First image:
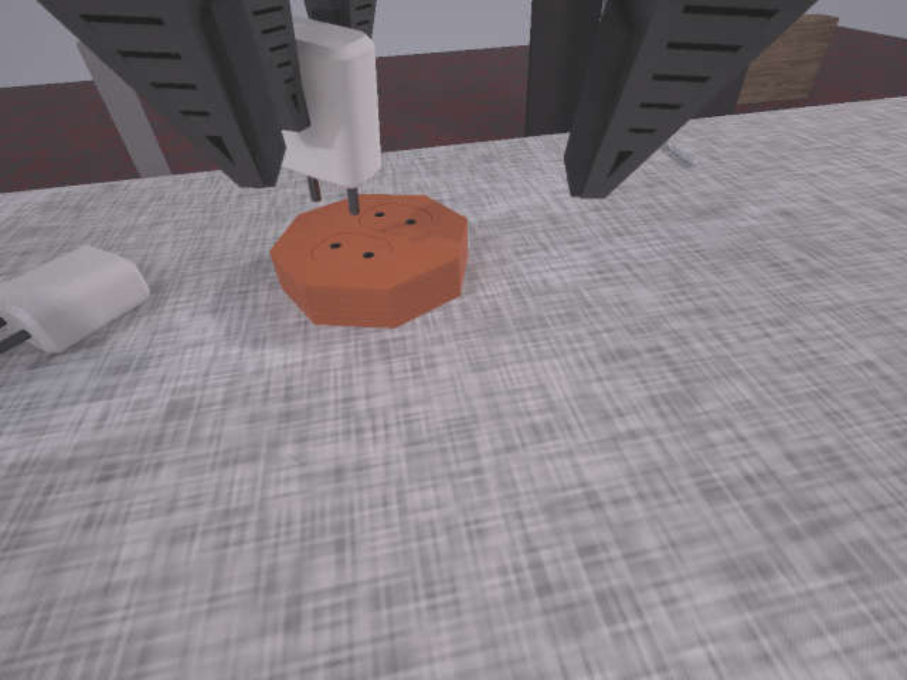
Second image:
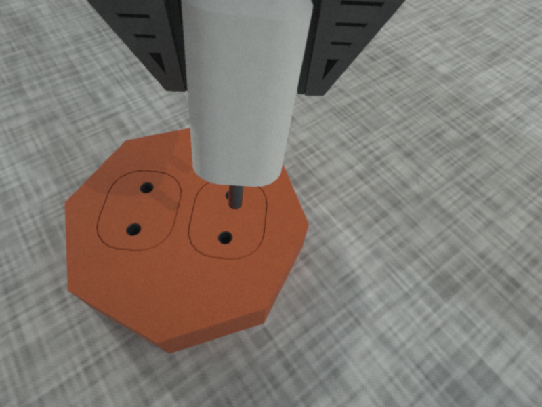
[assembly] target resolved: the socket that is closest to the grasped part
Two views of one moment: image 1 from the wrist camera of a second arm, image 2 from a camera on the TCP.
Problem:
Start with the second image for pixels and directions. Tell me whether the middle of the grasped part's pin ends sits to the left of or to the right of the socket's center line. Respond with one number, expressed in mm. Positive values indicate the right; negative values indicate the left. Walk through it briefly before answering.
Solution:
Tip at (236, 183), socket at (228, 215)
Gap along the axis ≈ 23.0 mm
Pushed straight in, it lands at (238, 217)
Its miss has a component of 9.6 px to the right
Scale that way ≈ 2.58 px/mm
Offset = 9.6 / 2.58 = 3.7 mm
Final answer: 3.7

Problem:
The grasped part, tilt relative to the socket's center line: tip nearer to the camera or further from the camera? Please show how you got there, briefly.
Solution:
Tip at (236, 183)
50 mm back along its center line: (245, 32)
If it were straight, that would be at (228, 49)
The difference has a component of 18.8 px further from the camera
At about 2.79 px/mm, that's 18.8 / 2.79 = 6.7 mm
Its top leans asin(6.7 / 50) = 8° that way, so its tip points nearer to the camera
Final answer: Nearer

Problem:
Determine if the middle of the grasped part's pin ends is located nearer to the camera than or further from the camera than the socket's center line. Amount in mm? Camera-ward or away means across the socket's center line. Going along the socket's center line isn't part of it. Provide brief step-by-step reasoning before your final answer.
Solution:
The second image: tip at (236, 183), socket at (228, 215)
The first image: tip at (335, 206), socket at (351, 250)
Let g be the gap along the axis, d the offset away from the second image's camera, and s the offset to the right in the second image
s ≈ 3.7 mm
In the second image it looks 10.5 mm out along the axis: 0.5 g + 0.87 d - 0.02 s = 10.5
In the first image it looks 18.8 mm out along the axis: 0.87 g - 0.27 d - 0.41 s = 18.8
Solving: g = 23.0 mm, d = -1.1 mm
Final answer: Nearer, 1.1 mm

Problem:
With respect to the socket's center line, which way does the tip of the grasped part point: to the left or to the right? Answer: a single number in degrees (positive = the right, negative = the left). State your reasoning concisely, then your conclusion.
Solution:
Tip at (236, 183)
50 mm back along its center line: (245, 32)
If it were straight, that would be at (228, 49)
The difference has a component of 20.0 px to the right
At about 4.53 px/mm, that's 20.0 / 4.53 = 4.4 mm
Its top leans asin(4.4 / 50) = 5° that way, so its tip points to the left
Final answer: -5

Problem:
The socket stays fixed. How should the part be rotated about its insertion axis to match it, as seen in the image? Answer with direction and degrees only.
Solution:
clockwise 5 degrees

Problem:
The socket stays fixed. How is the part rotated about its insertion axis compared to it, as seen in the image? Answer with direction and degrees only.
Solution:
counterclockwise 5 degrees
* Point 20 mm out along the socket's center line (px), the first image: (343, 209)
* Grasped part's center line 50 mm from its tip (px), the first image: (316, 78)
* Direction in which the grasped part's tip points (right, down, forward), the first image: [-0.07, 0.66, 0.75]
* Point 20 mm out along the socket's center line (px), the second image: (225, 186)
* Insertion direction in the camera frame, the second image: [-0.05, 0.53, 0.85]
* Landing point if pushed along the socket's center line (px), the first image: (345, 254)
